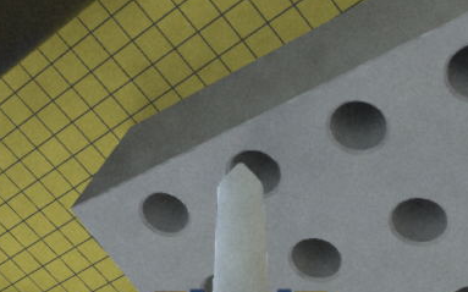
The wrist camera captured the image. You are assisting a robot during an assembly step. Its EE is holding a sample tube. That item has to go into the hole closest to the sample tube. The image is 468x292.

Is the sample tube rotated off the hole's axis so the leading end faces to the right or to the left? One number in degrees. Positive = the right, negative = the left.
-13

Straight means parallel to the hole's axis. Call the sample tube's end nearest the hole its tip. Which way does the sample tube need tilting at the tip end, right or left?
Right

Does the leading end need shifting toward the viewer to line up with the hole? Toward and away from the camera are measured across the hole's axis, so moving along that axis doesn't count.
No

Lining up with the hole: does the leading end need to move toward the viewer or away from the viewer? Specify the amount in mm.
1.6 mm away

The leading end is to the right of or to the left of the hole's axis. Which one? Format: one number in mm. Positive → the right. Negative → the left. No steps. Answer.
-3.2
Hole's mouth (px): (254, 174)
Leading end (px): (240, 167)
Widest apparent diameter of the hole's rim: 53 px
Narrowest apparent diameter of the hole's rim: 43 px
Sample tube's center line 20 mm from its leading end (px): (240, 228)
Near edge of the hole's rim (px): (262, 154)
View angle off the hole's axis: 36 degrees
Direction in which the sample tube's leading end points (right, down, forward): [0.00, -0.47, 0.88]
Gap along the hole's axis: 1.7 mm
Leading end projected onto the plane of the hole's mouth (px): (242, 163)
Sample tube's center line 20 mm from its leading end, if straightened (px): (216, 225)
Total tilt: 13 degrees
